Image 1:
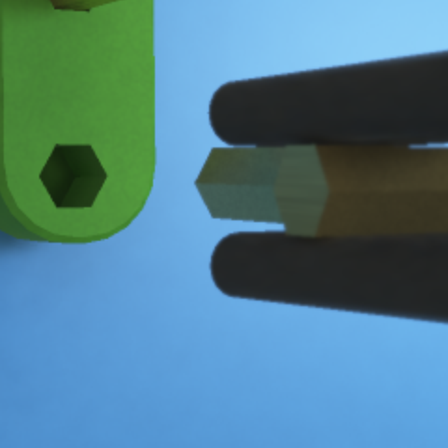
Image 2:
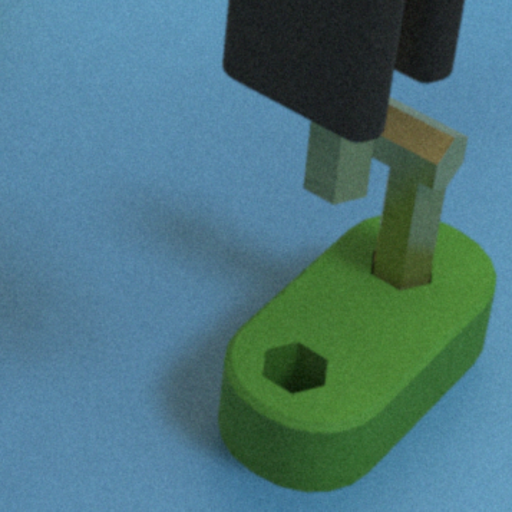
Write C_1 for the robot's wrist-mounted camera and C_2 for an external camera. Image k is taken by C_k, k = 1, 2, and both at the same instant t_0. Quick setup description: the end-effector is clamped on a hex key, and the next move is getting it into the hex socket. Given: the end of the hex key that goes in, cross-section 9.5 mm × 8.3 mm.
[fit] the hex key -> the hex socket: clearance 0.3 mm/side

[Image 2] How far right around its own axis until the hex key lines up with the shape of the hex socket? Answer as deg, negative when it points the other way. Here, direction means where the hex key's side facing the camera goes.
0

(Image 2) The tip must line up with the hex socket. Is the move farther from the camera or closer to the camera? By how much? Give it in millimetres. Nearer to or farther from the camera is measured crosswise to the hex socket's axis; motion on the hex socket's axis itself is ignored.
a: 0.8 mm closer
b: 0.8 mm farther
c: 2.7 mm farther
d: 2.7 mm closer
c

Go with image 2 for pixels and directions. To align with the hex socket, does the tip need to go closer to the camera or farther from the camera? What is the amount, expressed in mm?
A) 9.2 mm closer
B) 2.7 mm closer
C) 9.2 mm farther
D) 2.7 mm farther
D

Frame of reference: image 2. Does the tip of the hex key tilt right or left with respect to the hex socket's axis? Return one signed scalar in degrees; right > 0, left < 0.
1

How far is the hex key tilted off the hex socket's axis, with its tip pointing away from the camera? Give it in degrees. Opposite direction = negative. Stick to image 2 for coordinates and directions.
1

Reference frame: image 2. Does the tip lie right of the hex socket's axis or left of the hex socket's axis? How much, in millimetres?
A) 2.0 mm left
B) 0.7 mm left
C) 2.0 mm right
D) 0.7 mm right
C
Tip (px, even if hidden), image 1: [227, 182]
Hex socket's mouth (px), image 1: [73, 176]
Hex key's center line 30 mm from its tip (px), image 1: [376, 188]
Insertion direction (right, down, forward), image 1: [-0.57, 0.01, 0.82]
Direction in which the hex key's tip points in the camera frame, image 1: [-0.57, -0.02, 0.82]
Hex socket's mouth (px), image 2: [295, 367]
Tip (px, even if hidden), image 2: [335, 183]
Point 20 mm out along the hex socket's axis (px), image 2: [308, 267]
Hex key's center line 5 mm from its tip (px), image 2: [339, 155]
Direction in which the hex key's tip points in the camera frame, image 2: [0.02, 0.79, 0.61]
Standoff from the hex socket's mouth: 38.3 mm
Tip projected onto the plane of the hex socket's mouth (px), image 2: [307, 383]
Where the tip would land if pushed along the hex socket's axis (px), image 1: [94, 185]

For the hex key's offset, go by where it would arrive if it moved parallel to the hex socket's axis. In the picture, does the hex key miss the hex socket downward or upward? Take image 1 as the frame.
It misses downward in the picture.
